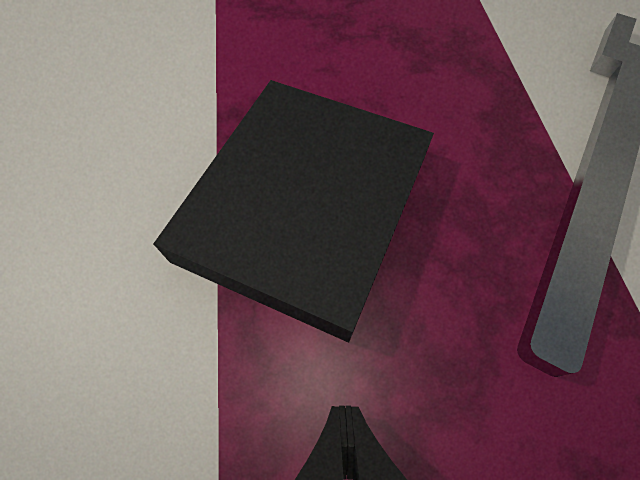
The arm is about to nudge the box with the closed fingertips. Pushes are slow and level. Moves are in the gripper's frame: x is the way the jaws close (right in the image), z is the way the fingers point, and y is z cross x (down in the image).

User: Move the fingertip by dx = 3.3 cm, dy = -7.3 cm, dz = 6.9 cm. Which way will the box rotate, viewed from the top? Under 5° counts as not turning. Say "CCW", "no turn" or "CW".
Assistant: no turn
